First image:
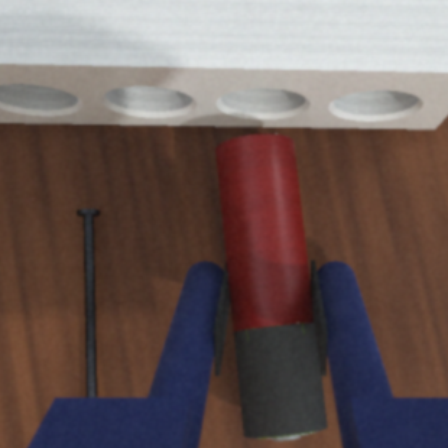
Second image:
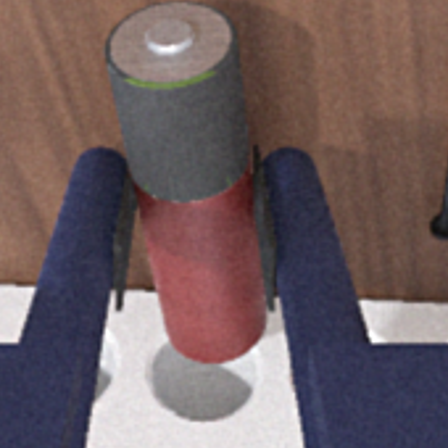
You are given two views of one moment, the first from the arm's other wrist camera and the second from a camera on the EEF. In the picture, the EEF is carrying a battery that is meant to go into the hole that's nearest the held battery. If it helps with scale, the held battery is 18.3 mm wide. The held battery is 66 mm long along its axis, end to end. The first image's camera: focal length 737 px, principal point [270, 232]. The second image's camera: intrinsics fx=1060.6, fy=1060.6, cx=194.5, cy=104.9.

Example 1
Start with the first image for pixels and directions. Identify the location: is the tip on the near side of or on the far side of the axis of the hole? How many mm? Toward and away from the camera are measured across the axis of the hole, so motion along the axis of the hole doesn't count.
Far side, 5 mm

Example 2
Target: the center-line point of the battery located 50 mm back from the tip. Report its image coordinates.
[278, 363]

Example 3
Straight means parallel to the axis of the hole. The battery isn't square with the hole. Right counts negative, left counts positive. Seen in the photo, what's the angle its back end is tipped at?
-6°

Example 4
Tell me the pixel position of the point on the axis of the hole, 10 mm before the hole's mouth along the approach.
[263, 147]

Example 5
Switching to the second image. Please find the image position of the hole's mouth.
[204, 368]

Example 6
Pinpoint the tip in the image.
[215, 320]

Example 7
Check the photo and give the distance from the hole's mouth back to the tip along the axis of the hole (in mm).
8 mm

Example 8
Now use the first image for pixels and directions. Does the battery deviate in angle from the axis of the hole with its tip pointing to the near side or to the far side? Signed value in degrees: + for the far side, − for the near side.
1

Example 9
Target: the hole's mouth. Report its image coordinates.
[263, 104]

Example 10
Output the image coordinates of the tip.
[254, 144]

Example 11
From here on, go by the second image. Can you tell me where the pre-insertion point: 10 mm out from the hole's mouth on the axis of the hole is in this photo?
[204, 336]

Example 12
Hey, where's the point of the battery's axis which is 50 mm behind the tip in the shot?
[183, 119]

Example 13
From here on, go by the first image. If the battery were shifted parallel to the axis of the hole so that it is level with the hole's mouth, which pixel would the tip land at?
[254, 111]

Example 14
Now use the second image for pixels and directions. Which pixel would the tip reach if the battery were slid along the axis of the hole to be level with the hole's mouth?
[215, 347]

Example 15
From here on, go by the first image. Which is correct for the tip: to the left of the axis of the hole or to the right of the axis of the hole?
Left
